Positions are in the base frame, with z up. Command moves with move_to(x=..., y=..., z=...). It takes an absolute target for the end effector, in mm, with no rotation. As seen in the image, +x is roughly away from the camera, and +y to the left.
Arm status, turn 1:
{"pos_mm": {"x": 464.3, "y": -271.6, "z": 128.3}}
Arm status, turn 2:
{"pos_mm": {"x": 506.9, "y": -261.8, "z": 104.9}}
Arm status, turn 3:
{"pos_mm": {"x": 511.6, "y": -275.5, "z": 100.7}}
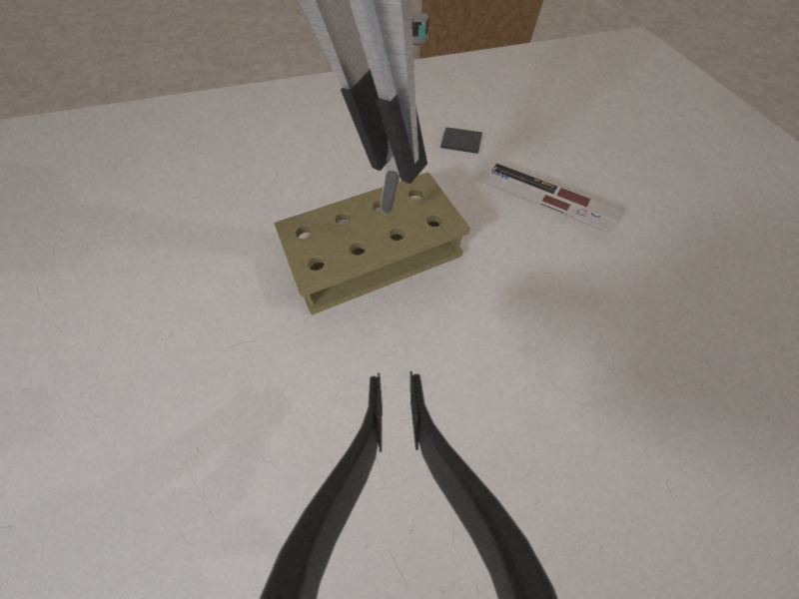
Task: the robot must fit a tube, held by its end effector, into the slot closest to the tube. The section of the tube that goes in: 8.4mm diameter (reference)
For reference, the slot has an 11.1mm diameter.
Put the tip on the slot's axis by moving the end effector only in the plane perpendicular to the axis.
move_to(x=516.1, y=-282.6, z=100.7)
